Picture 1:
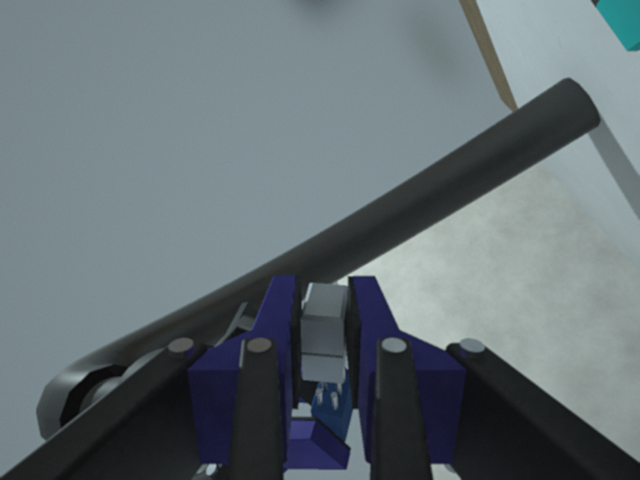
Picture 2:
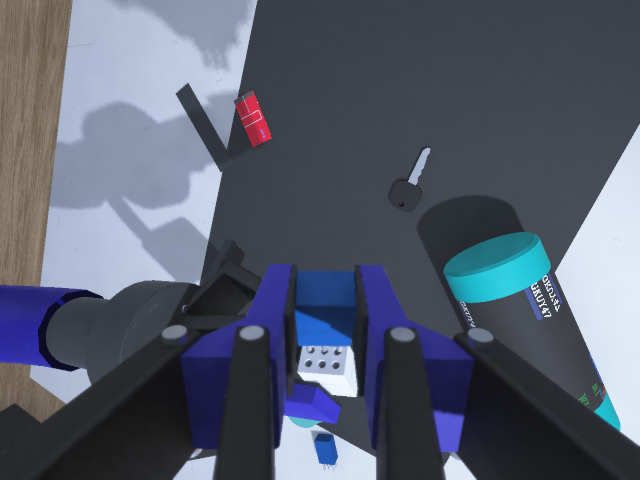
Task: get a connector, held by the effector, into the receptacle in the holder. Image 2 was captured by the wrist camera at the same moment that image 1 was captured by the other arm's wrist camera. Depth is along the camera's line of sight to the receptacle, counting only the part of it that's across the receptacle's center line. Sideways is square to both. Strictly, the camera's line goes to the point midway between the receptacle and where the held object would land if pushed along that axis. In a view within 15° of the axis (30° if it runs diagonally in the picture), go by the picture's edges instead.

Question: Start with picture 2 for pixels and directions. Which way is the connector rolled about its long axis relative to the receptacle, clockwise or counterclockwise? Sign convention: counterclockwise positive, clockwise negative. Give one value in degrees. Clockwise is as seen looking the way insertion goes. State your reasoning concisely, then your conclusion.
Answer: Across its leading end, its midline runs from (307, 341) to (341, 341)
Matched to the receptacle, that would run from (307, 338) to (341, 344)
So it's rolled about 9° counterclockwise
Answer: +9
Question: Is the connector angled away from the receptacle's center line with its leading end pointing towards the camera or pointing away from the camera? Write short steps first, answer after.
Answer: Leading end at (324, 341)
30 mm back along its center line: (325, 297)
If it were straight, that would be at (297, 296)
The difference has a component of 13.1 px towards the camera
At about 2.96 px/mm, that's 13.1 / 2.96 = 4.4 mm
Its tail end leans asin(4.4 / 30) = 8° that way, so its leading end points away from the camera
Answer: away
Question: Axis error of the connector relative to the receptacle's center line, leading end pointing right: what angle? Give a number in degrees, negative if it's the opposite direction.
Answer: -12
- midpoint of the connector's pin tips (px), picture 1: (330, 379)
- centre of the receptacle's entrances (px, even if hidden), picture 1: (326, 360)
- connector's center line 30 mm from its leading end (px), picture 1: (335, 416)
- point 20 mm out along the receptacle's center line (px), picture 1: (327, 403)
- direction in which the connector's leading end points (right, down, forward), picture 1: [-0.08, -0.72, -0.69]
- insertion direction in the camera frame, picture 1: [-0.02, -0.88, -0.48]
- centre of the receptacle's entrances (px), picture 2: (322, 357)
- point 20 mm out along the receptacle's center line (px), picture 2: (307, 332)
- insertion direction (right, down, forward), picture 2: [0.26, 0.61, 0.75]
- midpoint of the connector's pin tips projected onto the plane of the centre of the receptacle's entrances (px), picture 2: (332, 356)
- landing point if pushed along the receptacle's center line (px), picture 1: (330, 352)
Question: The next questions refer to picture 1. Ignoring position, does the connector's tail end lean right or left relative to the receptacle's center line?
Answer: right
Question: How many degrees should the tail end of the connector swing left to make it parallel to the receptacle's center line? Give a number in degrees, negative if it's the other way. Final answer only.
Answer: +3
